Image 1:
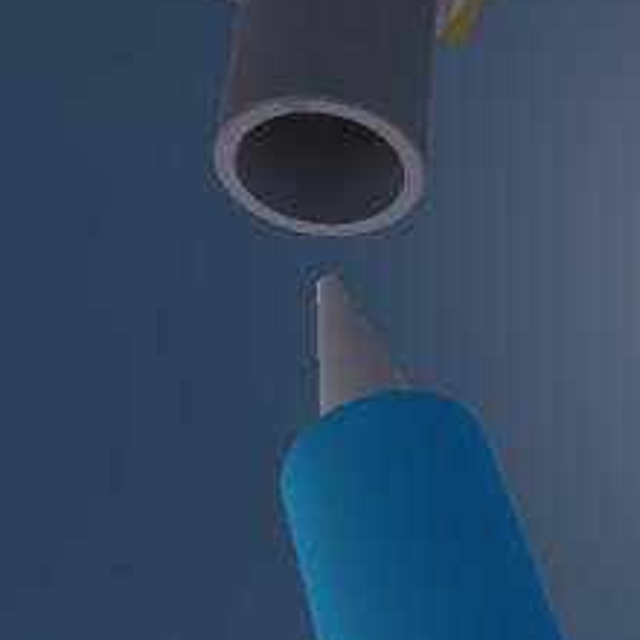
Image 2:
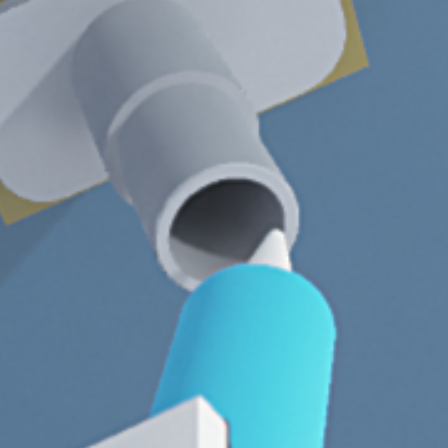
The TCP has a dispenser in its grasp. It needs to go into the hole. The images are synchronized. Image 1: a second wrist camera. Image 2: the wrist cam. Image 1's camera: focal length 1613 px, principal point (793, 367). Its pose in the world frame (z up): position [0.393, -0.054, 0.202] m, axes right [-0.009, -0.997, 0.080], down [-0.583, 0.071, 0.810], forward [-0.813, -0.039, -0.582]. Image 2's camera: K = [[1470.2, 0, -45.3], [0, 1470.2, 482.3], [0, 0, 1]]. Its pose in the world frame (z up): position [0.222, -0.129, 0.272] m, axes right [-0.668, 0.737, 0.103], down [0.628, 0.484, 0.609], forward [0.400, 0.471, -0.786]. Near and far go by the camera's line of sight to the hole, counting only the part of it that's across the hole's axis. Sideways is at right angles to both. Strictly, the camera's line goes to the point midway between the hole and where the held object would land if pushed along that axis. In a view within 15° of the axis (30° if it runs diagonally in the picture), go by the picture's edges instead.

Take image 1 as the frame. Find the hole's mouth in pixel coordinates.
(320, 170)
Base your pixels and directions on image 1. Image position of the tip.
(328, 283)
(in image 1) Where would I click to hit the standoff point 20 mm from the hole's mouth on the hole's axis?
(303, 313)
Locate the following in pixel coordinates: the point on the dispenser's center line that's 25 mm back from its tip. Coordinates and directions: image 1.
(374, 430)
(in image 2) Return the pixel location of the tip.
(275, 237)
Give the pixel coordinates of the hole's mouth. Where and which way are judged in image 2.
(226, 232)
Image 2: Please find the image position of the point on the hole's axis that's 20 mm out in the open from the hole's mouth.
(261, 298)
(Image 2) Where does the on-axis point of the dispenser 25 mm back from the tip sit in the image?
(259, 314)
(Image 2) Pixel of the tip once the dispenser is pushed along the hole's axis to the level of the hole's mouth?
(255, 202)
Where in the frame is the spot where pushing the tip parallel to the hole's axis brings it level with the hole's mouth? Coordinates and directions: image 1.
(336, 207)
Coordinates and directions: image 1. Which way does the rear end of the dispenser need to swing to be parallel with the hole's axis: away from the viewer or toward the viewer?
Away
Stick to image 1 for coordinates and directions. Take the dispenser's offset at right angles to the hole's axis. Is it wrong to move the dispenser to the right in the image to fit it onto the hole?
Yes
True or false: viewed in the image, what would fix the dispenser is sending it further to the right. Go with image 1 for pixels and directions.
False
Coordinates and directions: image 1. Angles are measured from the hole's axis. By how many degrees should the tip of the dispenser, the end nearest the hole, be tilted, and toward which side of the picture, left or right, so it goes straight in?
13.7° to the right
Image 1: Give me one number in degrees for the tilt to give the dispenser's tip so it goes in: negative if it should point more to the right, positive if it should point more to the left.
-13.7°
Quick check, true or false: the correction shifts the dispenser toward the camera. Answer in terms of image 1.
True
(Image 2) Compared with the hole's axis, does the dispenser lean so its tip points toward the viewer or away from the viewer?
Away
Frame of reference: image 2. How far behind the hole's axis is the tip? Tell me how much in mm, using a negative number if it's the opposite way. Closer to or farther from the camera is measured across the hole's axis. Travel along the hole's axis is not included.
-2.1
